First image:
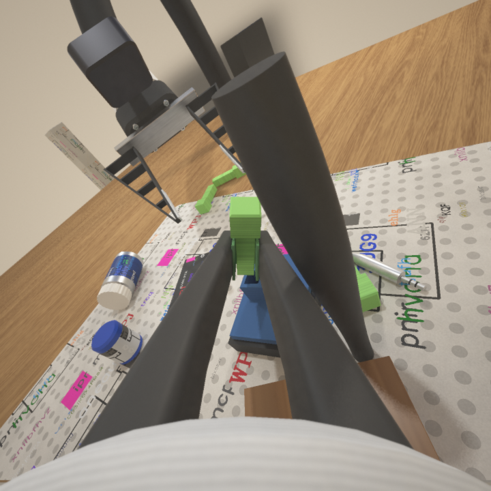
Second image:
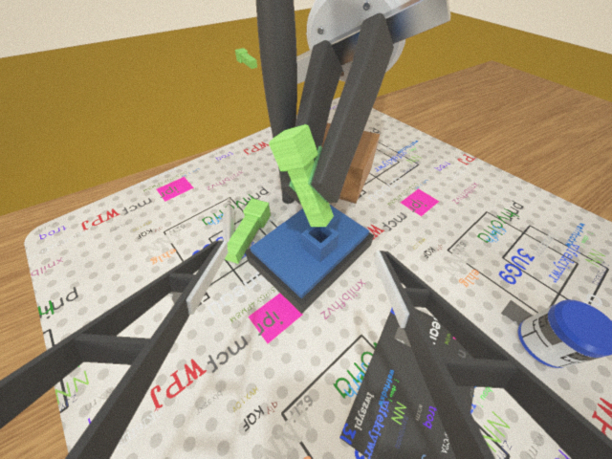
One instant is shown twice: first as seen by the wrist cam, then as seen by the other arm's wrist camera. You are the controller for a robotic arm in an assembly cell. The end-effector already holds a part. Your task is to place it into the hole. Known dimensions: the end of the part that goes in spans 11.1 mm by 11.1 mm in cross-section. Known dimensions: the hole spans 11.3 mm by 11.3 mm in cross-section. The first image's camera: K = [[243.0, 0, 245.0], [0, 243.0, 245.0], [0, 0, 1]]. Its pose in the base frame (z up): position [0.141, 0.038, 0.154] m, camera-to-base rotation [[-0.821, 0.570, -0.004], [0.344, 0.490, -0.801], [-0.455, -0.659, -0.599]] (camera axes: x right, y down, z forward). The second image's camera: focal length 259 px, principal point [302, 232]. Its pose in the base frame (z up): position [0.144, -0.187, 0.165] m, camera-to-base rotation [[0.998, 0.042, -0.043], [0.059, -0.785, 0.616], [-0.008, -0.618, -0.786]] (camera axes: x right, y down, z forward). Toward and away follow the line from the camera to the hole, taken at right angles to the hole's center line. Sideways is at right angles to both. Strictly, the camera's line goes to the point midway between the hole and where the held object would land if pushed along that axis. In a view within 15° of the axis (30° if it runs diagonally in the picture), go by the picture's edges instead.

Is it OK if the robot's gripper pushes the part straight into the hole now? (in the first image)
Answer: Not yet. Tilt the part's top 20° left and 20° farther from the camera, pivoting on its tip. Turn it 17° clockwise, as seen from its top. Shift the part 0.5 mm right and 0.5 mm farther from the camera. Then slide it straight in.
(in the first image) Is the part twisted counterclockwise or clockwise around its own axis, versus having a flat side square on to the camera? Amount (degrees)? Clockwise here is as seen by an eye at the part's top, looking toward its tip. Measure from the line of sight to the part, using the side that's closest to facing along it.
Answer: 0°
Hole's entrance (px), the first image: [253, 277]
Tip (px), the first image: [245, 268]
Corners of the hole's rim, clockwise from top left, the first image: [248, 270], [262, 270], [258, 283], [243, 284]
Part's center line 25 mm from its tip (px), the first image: [245, 243]
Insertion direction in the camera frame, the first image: [0.45, 0.66, 0.60]
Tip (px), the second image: [322, 221]
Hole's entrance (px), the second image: [320, 233]
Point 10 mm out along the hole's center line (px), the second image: [321, 223]
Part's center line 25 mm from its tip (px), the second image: [307, 184]
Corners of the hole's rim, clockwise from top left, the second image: [307, 233], [319, 223], [332, 233], [321, 243]
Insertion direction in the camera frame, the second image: [0.01, 0.62, 0.79]
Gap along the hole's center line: 11.2 mm
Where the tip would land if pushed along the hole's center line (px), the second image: [321, 232]
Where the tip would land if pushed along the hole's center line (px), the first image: [252, 277]
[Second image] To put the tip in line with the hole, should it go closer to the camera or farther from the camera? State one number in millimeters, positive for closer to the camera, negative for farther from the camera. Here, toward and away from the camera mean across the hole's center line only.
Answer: 0.6
